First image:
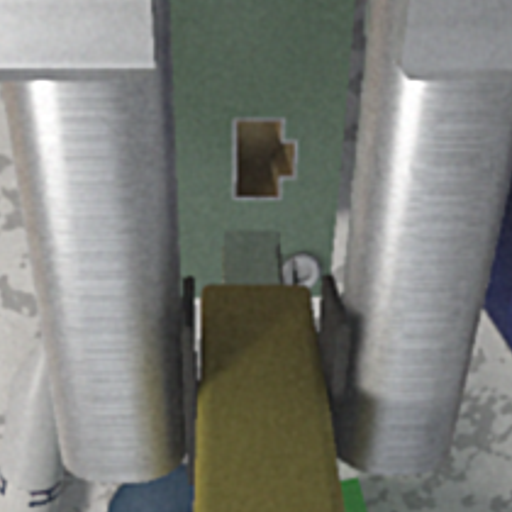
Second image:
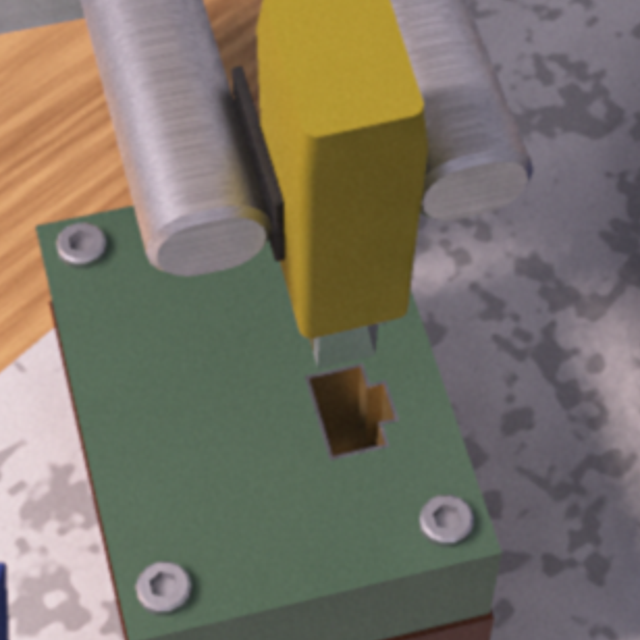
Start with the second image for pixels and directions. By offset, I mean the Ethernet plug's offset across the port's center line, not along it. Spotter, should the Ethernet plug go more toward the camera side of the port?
No

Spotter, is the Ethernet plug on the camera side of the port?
Yes

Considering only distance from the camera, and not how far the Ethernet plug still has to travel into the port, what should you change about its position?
Move it farther from the camera

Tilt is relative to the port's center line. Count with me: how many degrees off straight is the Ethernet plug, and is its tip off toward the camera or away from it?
8 degrees, away from the camera.

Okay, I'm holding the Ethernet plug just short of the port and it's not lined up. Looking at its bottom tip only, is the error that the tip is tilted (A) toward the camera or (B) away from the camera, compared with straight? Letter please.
B

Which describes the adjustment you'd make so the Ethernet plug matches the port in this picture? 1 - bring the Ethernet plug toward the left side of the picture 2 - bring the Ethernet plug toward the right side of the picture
2

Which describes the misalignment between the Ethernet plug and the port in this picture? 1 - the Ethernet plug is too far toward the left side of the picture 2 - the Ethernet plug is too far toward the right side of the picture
1
